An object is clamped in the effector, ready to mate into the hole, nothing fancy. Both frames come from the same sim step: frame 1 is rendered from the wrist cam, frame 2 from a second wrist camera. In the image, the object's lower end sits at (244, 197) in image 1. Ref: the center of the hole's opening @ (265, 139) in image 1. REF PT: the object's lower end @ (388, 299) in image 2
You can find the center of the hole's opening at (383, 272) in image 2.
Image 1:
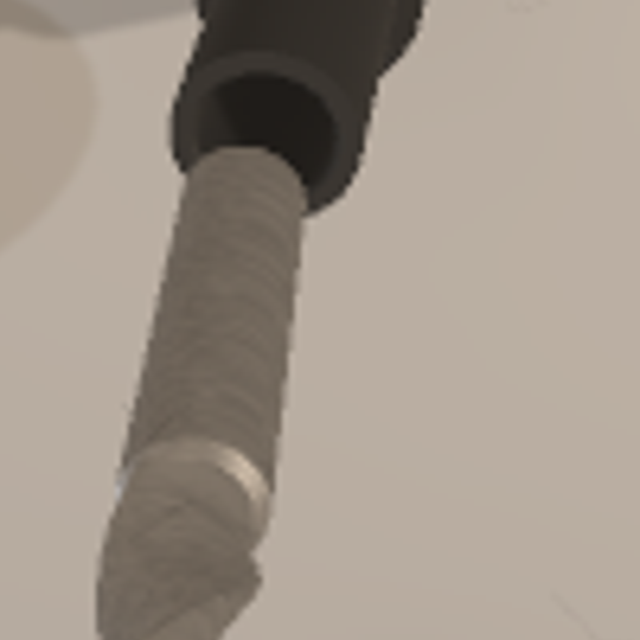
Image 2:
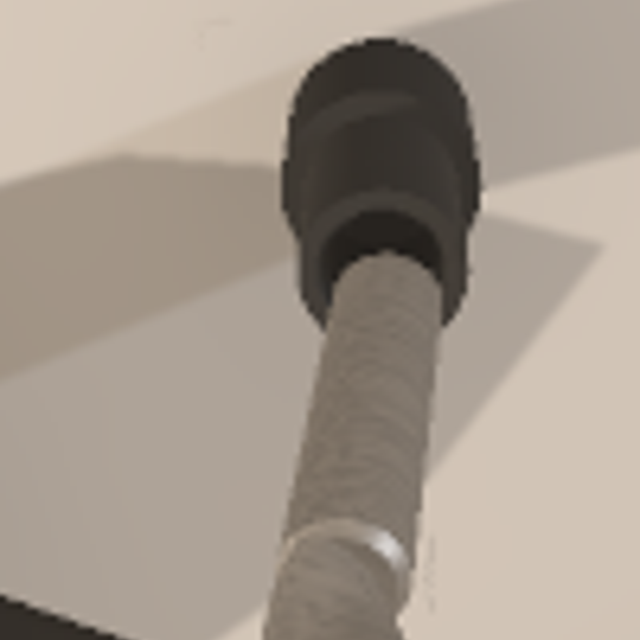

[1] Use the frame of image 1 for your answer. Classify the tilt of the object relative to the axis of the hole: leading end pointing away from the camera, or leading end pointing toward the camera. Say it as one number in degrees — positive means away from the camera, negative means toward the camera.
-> 7.1

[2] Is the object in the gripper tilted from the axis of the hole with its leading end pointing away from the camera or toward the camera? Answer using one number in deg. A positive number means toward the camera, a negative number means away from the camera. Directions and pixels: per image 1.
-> -7.1

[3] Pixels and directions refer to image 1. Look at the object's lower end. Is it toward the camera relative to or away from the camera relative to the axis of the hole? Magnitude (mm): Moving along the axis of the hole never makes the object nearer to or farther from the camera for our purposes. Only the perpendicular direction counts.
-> Away, 0.4 mm

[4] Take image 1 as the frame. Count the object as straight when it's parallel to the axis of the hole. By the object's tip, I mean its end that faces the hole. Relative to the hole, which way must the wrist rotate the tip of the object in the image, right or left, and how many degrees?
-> Right, 2.9 degrees

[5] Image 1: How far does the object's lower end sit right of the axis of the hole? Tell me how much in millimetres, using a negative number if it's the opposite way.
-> -0.2
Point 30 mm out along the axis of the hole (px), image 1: (185, 413)
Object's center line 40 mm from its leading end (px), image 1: (184, 554)
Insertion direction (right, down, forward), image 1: [0.10, -0.53, 0.84]
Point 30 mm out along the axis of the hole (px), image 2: (387, 433)
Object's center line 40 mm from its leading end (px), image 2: (337, 620)
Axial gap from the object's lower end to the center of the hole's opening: 6.8 mm
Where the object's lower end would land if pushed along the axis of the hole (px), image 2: (387, 267)
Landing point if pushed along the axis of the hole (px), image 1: (260, 143)
